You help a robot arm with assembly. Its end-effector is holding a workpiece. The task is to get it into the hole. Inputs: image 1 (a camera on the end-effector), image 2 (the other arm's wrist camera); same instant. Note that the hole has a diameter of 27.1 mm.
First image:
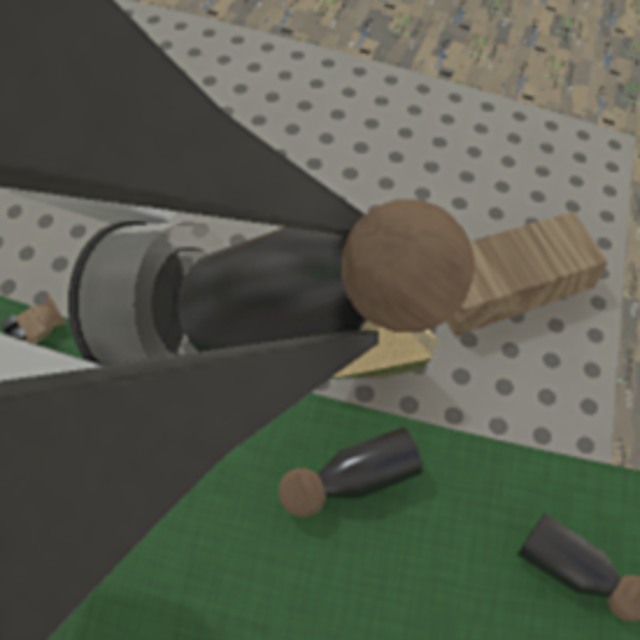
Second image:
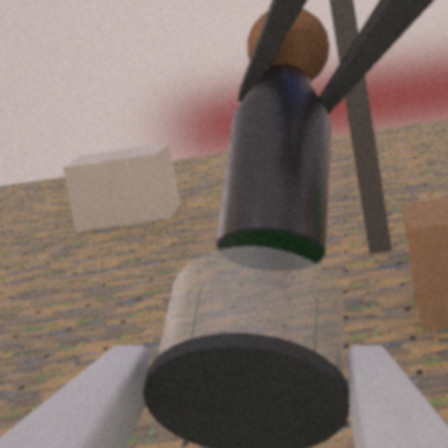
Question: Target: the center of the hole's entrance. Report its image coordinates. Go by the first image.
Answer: [191, 303]

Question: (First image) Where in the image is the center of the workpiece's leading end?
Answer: [225, 308]

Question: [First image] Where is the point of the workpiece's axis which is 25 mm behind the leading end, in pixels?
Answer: [287, 293]

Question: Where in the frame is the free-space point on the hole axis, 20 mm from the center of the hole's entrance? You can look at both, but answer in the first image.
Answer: [251, 303]

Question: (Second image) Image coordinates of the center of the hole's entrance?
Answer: [257, 302]

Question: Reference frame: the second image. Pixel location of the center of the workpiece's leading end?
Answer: [270, 251]

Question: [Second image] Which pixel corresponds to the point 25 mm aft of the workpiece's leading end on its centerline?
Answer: [278, 159]

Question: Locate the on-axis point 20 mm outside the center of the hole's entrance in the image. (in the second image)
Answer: [265, 233]

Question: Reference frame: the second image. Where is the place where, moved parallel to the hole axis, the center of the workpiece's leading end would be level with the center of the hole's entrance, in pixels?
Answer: [265, 299]

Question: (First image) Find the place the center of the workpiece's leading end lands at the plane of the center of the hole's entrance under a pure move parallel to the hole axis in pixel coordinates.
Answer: [186, 308]

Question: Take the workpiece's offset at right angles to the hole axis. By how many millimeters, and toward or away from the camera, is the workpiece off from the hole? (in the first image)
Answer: 2 mm toward the camera.

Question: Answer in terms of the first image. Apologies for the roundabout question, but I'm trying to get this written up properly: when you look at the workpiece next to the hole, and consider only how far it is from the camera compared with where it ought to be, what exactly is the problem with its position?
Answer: It's too close to the camera

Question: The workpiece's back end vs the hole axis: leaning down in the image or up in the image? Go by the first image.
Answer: up

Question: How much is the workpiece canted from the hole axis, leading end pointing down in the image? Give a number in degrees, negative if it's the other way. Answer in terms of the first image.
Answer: 7

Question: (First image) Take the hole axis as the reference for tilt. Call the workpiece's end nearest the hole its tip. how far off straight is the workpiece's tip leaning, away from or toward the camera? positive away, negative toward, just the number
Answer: +16°

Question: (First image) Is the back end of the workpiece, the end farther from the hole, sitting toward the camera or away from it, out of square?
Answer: Toward the camera
